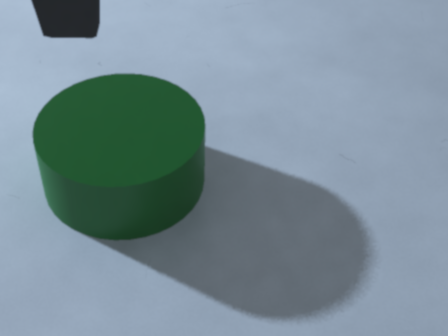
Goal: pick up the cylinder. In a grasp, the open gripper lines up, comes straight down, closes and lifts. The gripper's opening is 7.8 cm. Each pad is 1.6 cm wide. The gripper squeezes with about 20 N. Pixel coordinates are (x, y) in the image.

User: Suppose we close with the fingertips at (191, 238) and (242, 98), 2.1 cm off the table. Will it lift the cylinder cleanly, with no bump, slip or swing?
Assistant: No
